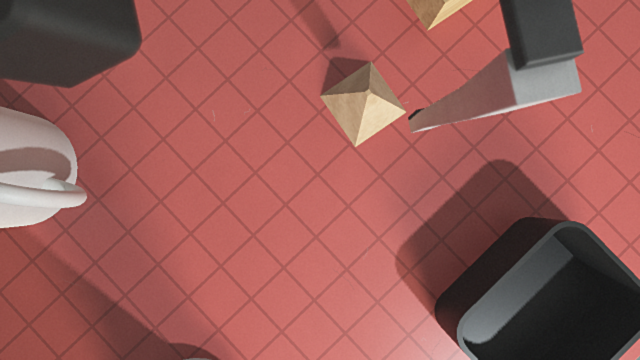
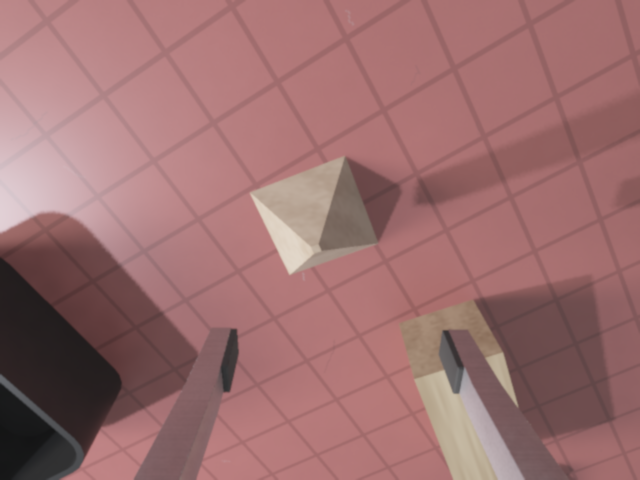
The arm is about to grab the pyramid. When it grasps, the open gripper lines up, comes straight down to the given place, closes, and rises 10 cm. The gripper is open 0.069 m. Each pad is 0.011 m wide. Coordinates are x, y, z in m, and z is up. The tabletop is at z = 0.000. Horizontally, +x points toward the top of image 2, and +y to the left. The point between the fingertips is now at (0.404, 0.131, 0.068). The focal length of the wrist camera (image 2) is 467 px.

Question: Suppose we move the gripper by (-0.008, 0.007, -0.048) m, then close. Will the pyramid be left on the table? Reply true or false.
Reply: true

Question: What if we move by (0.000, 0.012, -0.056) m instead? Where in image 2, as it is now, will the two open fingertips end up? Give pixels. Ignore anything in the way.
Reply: (230, 263) and (384, 264)

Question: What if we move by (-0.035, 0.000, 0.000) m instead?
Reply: (245, 416) and (429, 417)
